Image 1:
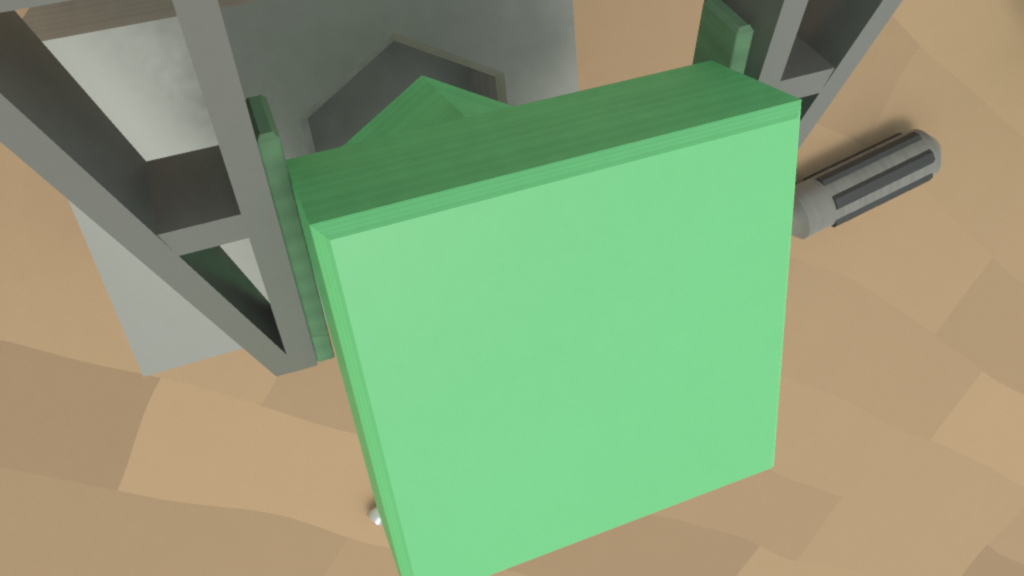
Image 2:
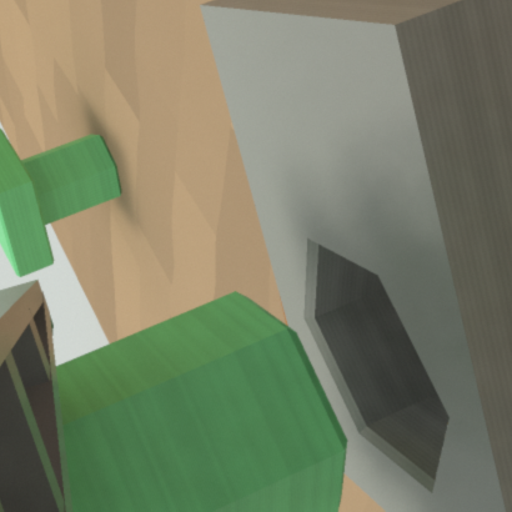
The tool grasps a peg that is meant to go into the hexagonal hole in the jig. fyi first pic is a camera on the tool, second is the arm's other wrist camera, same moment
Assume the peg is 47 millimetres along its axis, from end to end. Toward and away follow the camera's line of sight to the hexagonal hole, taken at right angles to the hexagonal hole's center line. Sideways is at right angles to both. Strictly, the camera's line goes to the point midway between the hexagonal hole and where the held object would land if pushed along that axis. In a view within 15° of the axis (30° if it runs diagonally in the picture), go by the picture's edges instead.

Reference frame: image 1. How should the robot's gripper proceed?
It's lined up and straight, so guide it straight in.
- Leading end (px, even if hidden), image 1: (436, 177)
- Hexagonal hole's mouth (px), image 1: (415, 151)
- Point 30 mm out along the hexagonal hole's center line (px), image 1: (486, 240)
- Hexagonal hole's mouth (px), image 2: (367, 361)
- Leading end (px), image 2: (294, 394)
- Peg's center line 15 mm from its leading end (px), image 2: (180, 445)
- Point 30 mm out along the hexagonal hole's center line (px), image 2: (141, 462)
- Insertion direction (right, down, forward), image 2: [0.92, -0.34, 0.20]
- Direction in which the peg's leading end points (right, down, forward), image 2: [0.92, -0.34, 0.20]
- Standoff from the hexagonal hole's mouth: 10.1 mm
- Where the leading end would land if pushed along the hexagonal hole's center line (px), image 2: (367, 362)
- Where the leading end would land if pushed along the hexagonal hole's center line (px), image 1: (416, 152)
